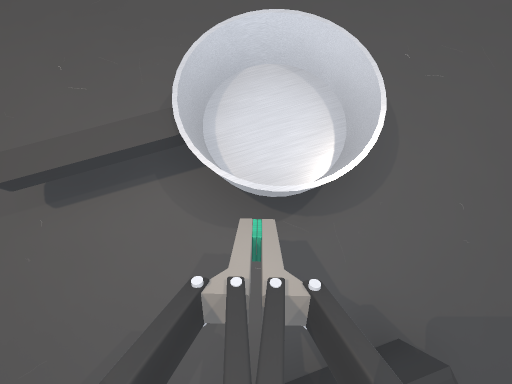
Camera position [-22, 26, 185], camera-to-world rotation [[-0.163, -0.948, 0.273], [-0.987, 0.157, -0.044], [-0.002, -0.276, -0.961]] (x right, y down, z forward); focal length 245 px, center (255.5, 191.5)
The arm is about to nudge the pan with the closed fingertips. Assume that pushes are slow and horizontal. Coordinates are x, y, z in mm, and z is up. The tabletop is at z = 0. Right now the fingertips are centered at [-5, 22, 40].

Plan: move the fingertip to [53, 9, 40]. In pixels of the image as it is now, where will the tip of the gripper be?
[262, 140]

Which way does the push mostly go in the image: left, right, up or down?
up

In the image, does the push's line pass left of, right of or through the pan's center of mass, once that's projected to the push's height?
Through it

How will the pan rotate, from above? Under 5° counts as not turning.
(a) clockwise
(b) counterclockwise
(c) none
c
